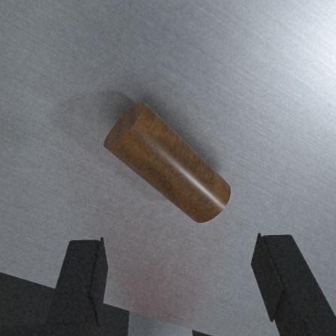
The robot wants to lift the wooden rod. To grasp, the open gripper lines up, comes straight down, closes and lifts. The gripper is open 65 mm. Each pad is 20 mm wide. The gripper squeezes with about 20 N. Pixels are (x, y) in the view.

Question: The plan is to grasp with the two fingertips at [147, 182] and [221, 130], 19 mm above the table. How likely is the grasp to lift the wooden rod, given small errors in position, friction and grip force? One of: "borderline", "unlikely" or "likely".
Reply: likely
